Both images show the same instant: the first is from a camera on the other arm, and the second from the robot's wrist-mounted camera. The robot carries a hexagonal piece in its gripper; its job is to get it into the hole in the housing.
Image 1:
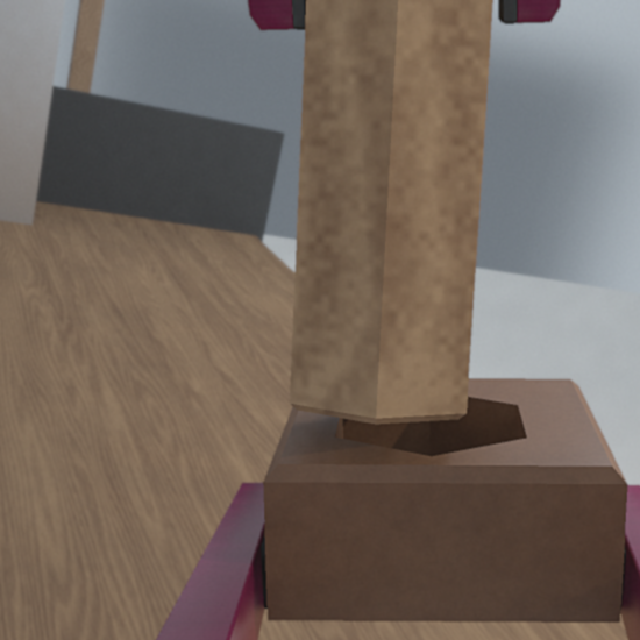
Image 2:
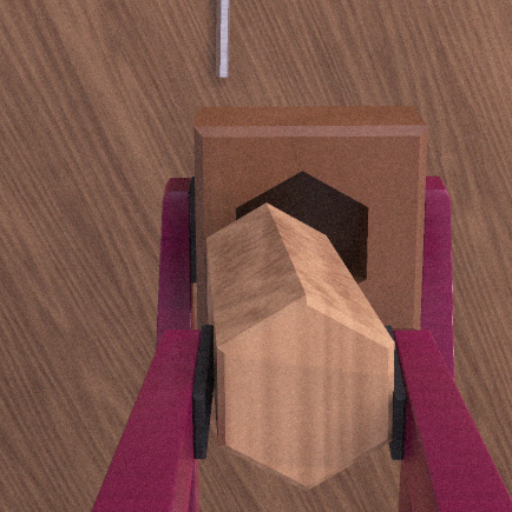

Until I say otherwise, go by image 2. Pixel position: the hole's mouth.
[301, 244]

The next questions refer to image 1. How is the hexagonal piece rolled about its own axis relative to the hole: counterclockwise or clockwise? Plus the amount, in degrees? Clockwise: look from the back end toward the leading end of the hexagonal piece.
0.0°

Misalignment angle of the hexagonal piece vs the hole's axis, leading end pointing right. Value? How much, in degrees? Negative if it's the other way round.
-3.1

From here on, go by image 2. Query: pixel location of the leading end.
[266, 269]

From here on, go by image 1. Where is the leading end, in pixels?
[379, 406]

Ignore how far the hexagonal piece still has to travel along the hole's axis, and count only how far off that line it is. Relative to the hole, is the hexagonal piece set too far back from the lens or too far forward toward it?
Too far forward toward the lens, 3 mm.

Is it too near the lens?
Yes

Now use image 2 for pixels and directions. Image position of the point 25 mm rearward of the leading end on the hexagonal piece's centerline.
[279, 311]

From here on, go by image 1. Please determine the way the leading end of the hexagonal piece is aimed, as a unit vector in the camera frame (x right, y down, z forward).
[-0.06, 0.99, 0.14]

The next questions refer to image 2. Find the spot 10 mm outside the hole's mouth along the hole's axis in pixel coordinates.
[305, 265]

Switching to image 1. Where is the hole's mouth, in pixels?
[430, 420]

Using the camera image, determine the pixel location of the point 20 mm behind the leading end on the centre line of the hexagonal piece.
[389, 226]

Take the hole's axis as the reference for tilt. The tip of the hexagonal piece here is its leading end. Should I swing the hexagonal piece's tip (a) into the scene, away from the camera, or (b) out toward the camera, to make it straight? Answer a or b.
a

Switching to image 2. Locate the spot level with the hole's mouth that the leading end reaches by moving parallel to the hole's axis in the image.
[266, 263]

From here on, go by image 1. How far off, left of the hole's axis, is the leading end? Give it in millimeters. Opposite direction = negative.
6

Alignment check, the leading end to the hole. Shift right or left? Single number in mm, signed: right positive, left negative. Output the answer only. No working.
6

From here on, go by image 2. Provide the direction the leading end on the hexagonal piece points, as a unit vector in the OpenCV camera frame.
[-0.08, -0.13, 0.99]

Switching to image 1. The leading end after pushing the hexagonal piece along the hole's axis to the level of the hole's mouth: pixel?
[379, 428]

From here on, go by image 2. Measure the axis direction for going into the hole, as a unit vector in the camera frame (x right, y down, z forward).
[-0.03, -0.25, 0.97]
